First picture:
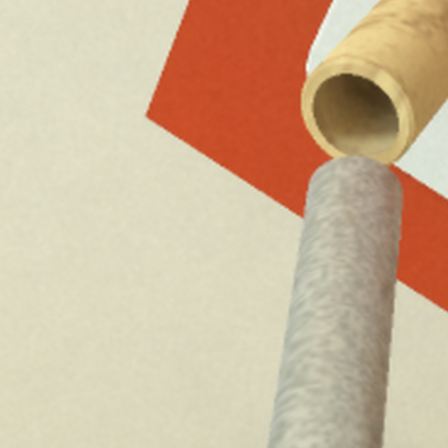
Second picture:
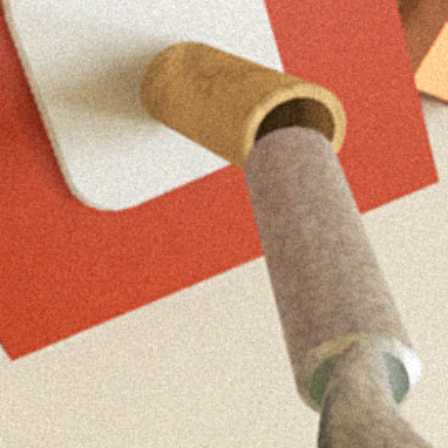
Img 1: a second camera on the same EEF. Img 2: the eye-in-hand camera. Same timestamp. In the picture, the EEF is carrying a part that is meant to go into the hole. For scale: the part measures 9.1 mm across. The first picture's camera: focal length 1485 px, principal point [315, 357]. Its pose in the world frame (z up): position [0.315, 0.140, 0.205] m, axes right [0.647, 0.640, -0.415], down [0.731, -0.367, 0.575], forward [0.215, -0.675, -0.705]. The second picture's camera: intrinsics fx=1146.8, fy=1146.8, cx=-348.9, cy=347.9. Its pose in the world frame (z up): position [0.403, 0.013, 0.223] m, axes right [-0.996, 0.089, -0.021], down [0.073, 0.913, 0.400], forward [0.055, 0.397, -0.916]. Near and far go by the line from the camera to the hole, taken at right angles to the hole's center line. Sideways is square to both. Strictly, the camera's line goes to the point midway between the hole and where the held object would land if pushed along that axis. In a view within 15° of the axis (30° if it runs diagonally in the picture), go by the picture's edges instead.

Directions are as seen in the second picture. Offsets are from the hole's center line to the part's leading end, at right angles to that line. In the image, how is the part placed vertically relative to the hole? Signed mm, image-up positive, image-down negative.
-3 mm
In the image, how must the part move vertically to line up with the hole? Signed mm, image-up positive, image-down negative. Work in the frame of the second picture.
+3 mm
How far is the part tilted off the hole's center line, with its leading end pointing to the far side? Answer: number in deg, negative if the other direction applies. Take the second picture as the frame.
11
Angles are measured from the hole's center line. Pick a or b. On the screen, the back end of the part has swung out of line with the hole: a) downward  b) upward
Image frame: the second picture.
a
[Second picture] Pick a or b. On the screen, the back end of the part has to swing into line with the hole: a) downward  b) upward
b
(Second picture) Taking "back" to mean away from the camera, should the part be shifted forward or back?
back
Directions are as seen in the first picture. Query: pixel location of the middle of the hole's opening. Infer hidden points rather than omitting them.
[355, 116]
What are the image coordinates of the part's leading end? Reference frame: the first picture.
[356, 188]
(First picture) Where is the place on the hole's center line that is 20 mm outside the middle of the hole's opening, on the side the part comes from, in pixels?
[267, 218]
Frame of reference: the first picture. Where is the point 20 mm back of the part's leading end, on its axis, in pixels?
[339, 330]
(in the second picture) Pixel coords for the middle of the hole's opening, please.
[294, 136]
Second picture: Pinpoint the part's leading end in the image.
[288, 161]
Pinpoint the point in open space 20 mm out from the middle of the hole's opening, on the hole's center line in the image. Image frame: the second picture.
[388, 180]
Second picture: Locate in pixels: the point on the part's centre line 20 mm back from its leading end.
[314, 246]
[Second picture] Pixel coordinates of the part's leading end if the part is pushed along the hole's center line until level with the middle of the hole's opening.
[254, 144]
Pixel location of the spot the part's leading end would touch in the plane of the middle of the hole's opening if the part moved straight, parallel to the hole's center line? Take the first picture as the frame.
[388, 148]
